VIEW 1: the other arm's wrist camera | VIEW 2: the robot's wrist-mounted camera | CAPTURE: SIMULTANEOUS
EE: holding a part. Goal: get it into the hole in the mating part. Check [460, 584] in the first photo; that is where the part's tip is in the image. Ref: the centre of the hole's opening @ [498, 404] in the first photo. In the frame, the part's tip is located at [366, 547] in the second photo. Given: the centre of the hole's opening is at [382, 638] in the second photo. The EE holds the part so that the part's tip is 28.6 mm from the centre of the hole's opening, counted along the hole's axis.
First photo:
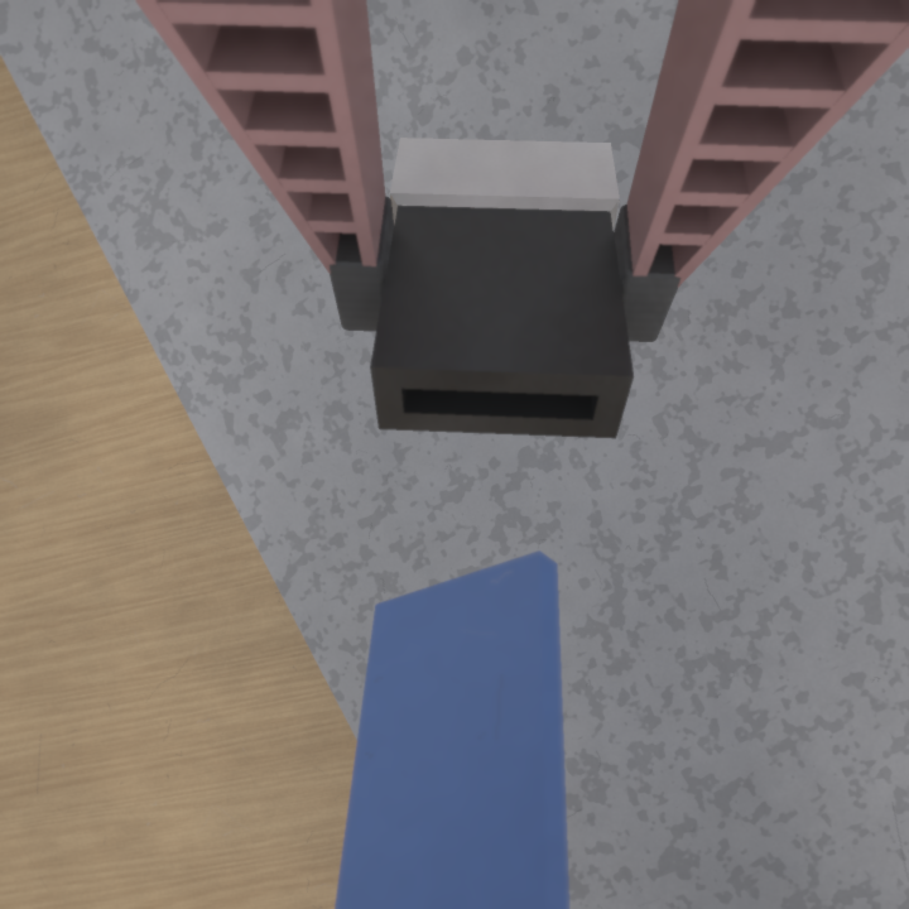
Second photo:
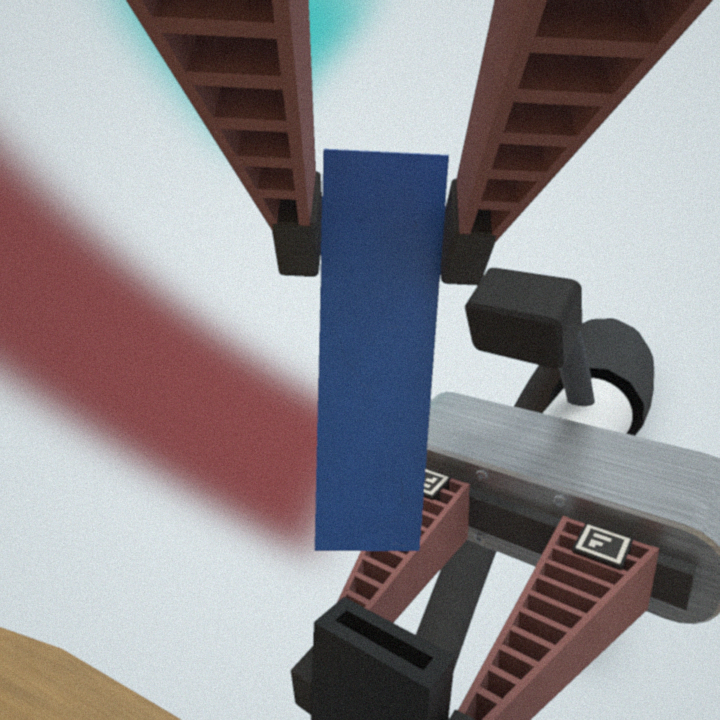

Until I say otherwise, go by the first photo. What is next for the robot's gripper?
Twist the part 39° clockwise, as seen from its back end. Shift the part 4.6 mm right and 3.6 mm closer to the camera. Then guide it straight in.
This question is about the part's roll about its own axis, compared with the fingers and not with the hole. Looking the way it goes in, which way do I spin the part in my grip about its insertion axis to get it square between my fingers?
Clockwise
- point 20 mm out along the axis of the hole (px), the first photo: [497, 515]
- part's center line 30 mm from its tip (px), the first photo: [445, 841]
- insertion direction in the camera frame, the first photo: [0.05, -0.79, 0.61]
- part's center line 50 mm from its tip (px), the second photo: [375, 365]
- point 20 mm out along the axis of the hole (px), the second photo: [386, 575]
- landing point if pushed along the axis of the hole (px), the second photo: [361, 638]
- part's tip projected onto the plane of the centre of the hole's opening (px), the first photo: [468, 418]
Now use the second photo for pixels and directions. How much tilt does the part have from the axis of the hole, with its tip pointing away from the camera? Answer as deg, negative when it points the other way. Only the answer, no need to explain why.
0
